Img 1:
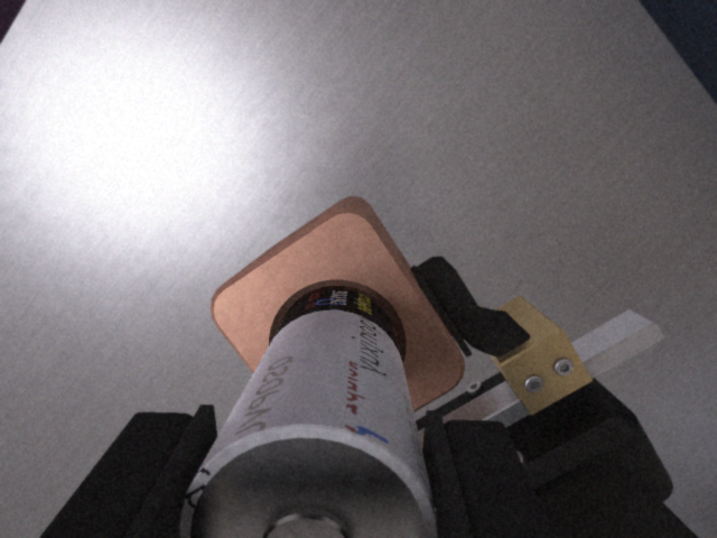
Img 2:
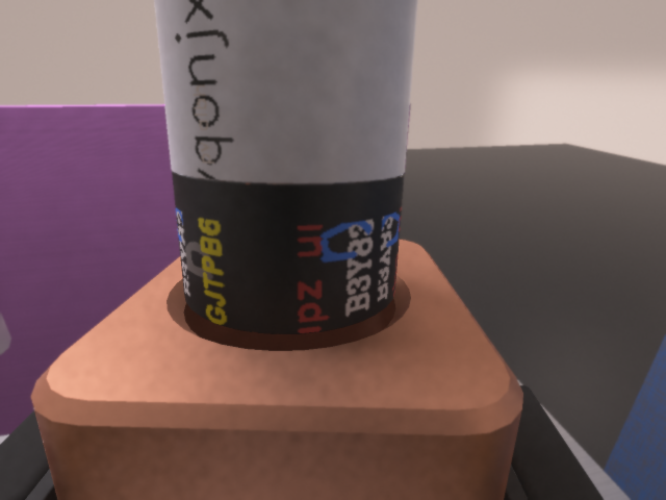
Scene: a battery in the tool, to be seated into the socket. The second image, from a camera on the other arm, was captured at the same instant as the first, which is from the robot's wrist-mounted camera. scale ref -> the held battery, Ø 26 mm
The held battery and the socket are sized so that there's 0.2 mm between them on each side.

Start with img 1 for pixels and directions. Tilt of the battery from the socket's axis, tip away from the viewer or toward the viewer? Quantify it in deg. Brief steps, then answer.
Tip at (337, 346)
30 mm back along its center line: (325, 427)
If it were straight, that would be at (325, 427)
The difference has a component of 0.8 px toward the viewer
At about 6.13 px/mm, that's 0.8 / 6.13 = 0.1 mm
Its tail end leans asin(0.1 / 30) = 0° that way
So: 0 degrees
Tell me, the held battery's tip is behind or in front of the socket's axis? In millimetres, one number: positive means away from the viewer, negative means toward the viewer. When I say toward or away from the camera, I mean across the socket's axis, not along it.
0.0
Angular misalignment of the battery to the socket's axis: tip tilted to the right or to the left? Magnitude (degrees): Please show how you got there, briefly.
Tip at (337, 346)
30 mm back along its center line: (325, 427)
If it were straight, that would be at (325, 427)
The difference has a component of 0.2 px to the left
At about 6.85 px/mm, that's 0.2 / 6.85 = 0.0 mm
Its tail end leans asin(0.0 / 30) = 0° that way
So: 0 degrees
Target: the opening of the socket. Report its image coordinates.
(337, 346)
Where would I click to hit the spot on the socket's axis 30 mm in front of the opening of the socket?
(325, 427)
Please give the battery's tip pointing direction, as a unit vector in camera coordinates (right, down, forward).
[0.01, -0.21, 0.98]
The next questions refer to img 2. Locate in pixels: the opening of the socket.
(292, 286)
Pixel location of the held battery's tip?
(292, 284)
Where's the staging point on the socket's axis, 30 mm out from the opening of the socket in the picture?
(289, 21)
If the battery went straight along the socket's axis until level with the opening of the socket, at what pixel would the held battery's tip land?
(292, 286)
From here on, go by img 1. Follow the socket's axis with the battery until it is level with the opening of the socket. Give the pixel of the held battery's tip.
(337, 346)
